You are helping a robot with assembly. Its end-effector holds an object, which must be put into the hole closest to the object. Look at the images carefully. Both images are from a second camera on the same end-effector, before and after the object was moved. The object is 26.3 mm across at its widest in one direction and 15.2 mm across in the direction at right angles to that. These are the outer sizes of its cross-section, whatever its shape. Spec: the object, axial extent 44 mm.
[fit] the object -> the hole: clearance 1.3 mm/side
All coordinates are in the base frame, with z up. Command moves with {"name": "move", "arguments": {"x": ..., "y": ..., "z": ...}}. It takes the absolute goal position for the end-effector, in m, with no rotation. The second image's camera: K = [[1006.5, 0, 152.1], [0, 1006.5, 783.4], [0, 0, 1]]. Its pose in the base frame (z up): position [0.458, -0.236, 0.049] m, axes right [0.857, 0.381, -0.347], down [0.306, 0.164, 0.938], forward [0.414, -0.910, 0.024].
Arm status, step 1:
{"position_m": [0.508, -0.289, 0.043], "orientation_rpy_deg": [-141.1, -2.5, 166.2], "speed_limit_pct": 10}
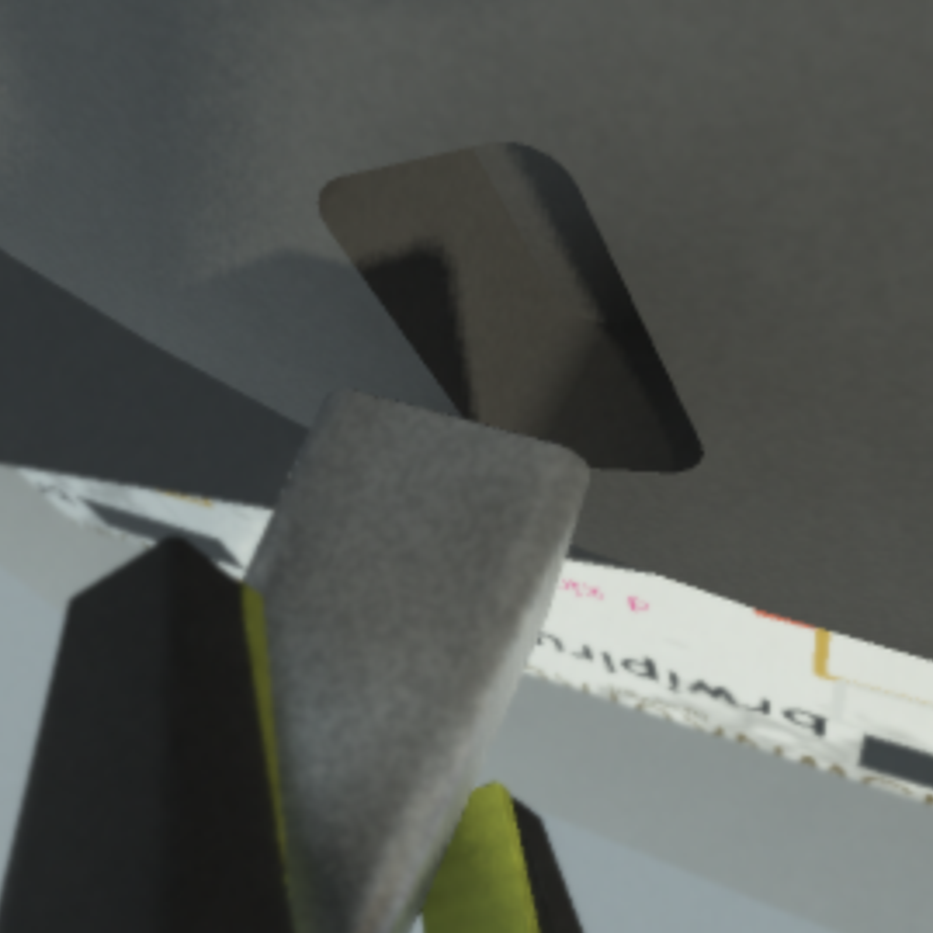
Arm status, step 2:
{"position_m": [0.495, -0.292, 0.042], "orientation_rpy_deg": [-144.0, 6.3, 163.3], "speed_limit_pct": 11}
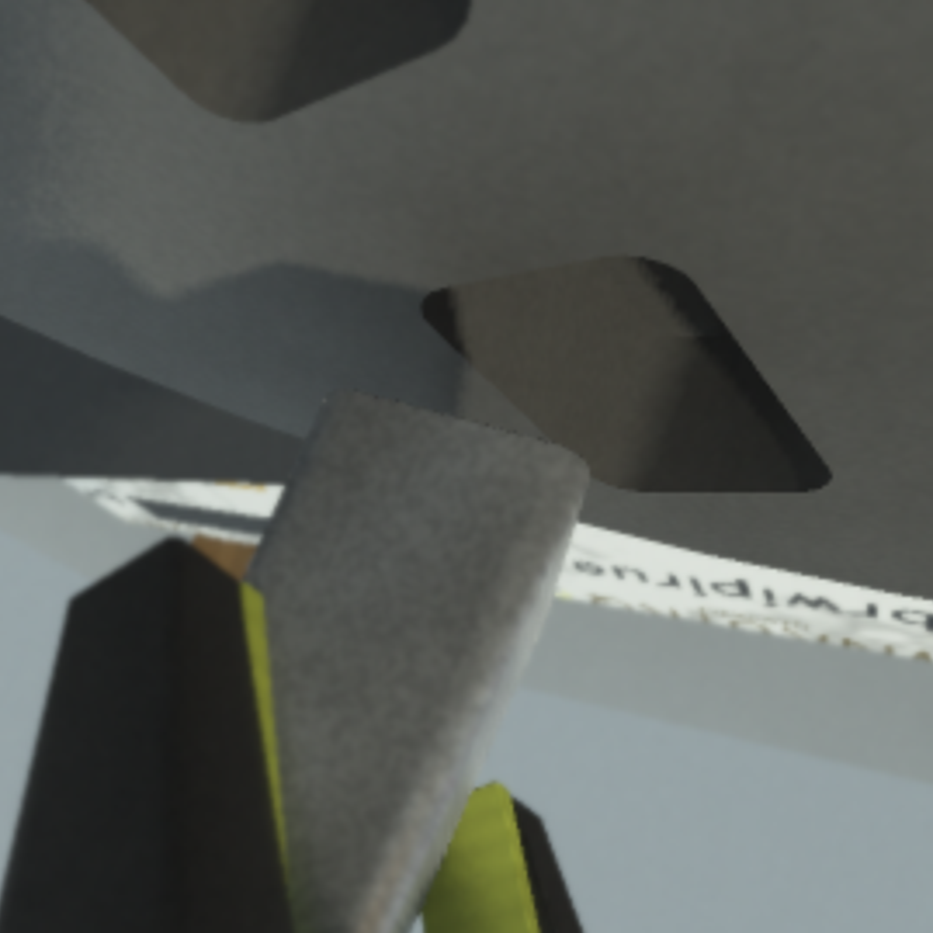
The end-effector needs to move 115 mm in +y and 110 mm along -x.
{"name": "move", "arguments": {"x": 0.385, "y": -0.177, "z": 0.042}}

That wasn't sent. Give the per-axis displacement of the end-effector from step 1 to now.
[-0.013, -0.003, -0.001]

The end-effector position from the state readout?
[0.495, -0.292, 0.042]
